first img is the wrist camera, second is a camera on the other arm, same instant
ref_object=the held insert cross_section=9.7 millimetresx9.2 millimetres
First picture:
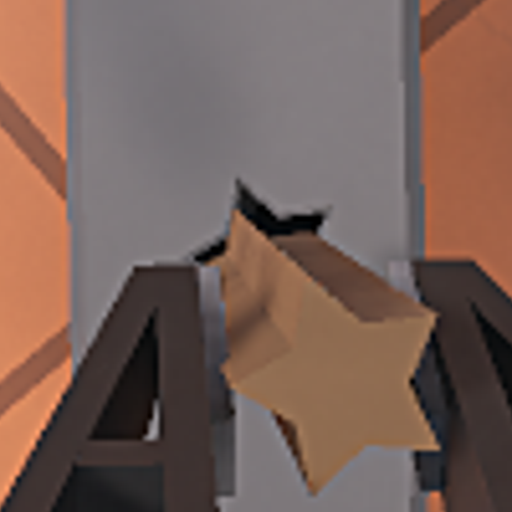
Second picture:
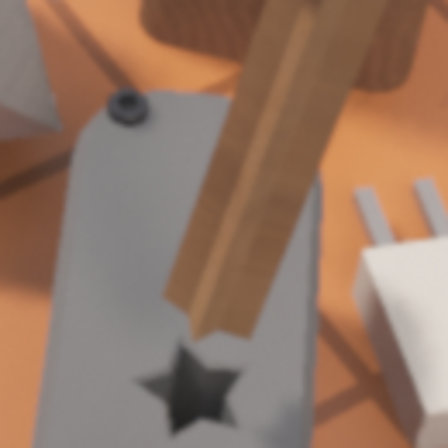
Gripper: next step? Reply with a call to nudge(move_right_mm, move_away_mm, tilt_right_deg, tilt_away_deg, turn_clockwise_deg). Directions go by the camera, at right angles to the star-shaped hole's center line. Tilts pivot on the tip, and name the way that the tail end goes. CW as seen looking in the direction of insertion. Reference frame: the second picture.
nudge(-0.1, 0.2, -6, -1, 0)
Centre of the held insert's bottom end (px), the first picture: x=257, y=273
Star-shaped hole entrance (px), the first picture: x=266, y=257
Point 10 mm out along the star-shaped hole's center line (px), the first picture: x=260, y=266
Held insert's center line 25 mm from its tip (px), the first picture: x=277, y=298
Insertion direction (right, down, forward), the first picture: [0.10, 0.01, 1.00]
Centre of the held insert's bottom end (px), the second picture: x=211, y=307
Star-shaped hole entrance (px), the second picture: x=195, y=389
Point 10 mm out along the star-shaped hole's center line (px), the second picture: x=205, y=334
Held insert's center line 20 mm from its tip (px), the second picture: x=257, y=186
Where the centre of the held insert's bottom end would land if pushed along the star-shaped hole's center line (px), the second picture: x=195, y=391
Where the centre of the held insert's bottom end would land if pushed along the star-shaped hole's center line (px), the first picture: x=267, y=260
